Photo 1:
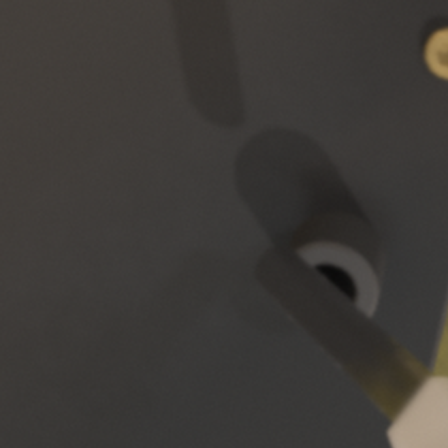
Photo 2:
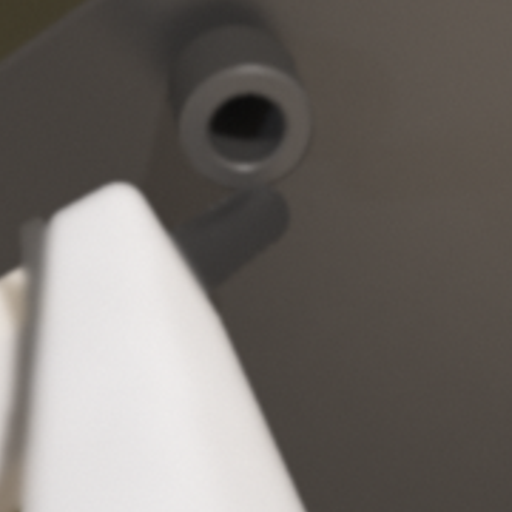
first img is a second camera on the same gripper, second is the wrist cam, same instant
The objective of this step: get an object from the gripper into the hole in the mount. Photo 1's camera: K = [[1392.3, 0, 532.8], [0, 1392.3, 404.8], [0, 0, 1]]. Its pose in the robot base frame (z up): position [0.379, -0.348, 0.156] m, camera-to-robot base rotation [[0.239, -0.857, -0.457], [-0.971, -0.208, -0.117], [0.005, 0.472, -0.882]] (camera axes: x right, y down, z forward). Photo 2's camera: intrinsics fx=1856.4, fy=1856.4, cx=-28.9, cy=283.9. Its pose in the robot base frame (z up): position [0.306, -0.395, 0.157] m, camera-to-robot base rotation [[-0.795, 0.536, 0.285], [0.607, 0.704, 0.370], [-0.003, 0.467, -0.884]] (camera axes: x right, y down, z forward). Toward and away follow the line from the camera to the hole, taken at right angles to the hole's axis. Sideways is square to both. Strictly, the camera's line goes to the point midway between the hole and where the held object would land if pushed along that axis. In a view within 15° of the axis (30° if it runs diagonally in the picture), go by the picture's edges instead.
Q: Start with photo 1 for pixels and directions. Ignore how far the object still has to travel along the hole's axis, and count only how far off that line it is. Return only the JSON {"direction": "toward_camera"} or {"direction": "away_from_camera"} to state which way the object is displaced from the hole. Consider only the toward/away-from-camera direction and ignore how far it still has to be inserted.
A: {"direction": "toward_camera"}
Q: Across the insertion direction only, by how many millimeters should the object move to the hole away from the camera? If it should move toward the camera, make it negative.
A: +1.8 mm
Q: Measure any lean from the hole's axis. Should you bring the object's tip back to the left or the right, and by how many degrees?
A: The right, 23°
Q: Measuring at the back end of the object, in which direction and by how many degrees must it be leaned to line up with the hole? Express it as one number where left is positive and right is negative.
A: +23°
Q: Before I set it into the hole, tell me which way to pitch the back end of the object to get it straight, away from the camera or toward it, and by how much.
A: Away from the camera by 14°
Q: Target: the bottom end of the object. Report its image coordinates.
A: x=278, y=269
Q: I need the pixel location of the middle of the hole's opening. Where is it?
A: x=326, y=291
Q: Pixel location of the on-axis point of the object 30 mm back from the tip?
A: x=399, y=385
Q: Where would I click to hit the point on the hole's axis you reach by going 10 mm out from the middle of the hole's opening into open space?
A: x=312, y=336
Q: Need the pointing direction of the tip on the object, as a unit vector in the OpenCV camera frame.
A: [-0.45, -0.37, 0.81]
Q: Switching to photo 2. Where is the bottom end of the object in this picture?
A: x=258, y=214
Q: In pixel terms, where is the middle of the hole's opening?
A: x=247, y=131
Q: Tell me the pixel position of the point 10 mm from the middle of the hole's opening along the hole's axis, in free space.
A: x=266, y=190
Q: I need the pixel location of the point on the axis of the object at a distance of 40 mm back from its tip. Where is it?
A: x=68, y=346
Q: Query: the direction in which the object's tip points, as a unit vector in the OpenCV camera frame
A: [0.39, -0.21, 0.90]
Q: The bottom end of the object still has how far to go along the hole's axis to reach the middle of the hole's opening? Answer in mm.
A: 2.9 mm
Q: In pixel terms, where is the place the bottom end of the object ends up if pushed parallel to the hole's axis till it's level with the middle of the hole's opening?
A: x=253, y=197
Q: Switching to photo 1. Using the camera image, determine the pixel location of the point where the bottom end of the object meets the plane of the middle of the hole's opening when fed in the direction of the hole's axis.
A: x=283, y=257
